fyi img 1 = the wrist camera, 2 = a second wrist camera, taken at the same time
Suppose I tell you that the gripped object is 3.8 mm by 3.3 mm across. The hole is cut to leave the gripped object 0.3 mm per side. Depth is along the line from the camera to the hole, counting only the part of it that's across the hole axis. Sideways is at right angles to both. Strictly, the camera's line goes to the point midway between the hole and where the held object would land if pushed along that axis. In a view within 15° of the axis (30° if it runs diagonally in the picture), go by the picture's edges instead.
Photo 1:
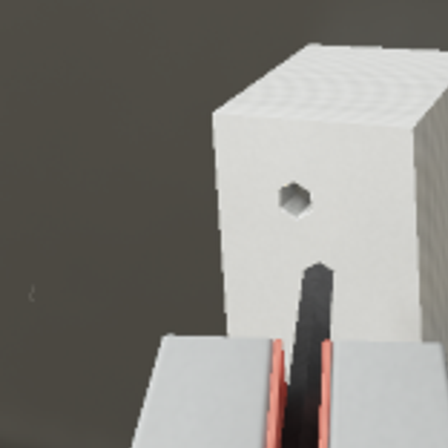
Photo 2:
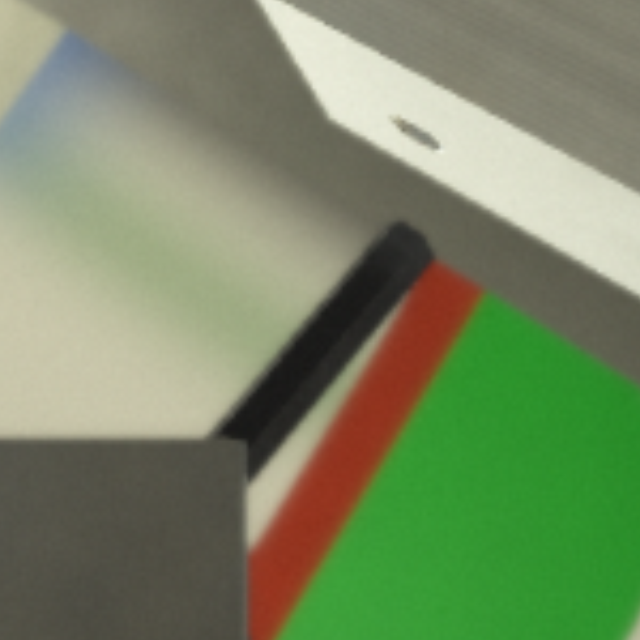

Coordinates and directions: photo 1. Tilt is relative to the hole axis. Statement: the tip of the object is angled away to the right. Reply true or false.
false
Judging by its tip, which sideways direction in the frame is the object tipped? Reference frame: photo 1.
Left
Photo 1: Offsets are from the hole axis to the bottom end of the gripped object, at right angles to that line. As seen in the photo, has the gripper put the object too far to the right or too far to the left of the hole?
It has put it too far to the right.
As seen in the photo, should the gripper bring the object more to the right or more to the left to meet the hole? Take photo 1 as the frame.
It should bring it more to the left.
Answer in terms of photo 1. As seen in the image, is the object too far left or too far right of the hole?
Too far right
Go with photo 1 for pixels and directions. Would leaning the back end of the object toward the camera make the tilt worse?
Yes
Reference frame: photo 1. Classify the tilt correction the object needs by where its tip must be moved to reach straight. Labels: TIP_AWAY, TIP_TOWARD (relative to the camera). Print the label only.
TIP_TOWARD
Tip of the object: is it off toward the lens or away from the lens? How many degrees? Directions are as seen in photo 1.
Away from the lens, 14°
